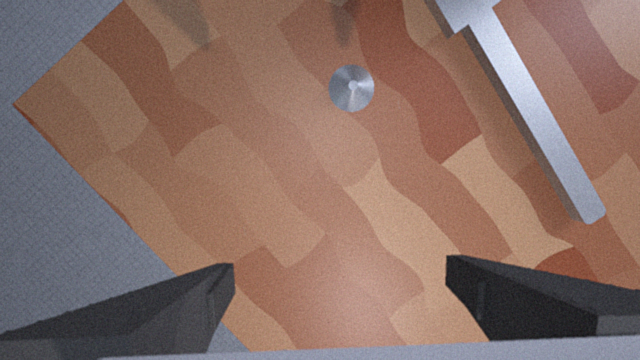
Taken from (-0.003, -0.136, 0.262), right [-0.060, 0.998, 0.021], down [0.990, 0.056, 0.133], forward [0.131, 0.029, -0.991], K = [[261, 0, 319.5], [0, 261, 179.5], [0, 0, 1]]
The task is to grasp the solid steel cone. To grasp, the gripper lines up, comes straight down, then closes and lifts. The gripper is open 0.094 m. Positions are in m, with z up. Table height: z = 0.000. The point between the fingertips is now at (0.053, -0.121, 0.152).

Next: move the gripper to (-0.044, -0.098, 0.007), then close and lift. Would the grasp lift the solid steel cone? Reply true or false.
false

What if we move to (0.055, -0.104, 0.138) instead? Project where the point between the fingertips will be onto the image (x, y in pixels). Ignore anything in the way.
(370, 264)

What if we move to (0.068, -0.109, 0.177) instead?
(377, 347)
